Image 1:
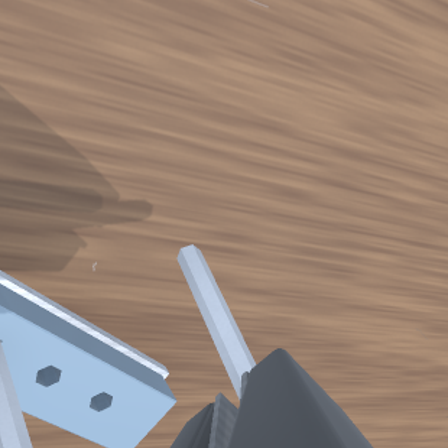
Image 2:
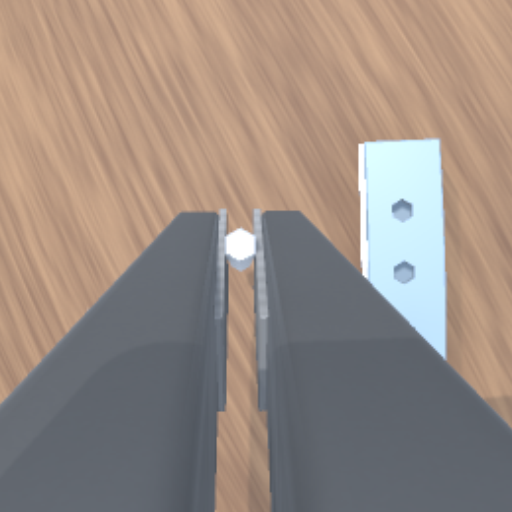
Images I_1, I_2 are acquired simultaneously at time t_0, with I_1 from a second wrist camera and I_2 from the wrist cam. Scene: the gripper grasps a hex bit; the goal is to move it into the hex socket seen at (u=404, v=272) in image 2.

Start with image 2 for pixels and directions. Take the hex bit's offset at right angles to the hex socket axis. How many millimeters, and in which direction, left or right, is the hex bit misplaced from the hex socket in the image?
38.4 mm, left
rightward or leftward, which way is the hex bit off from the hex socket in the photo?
leftward
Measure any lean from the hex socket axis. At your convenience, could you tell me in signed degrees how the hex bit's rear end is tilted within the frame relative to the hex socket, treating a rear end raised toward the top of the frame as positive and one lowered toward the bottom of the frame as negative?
+3.0°
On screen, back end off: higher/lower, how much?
Higher, 3.0°
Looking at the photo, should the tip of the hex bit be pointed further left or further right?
It should be pointed further right.
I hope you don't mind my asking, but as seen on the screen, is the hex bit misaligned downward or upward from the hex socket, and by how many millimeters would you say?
Upward, 3.2 mm
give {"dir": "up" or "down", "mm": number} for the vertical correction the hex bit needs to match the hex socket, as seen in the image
{"dir": "down", "mm": 3.2}
